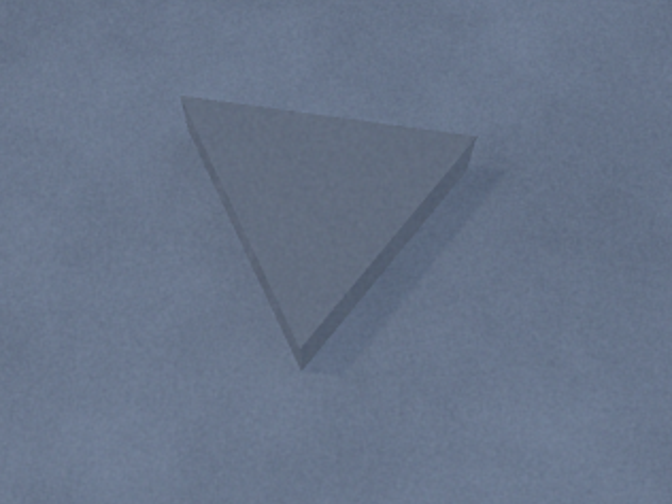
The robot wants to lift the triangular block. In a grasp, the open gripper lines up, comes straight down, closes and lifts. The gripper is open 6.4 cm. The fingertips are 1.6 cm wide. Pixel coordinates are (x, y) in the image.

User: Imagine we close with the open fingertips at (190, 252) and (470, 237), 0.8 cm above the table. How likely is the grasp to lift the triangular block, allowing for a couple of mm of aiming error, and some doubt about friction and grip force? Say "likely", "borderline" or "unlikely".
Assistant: borderline
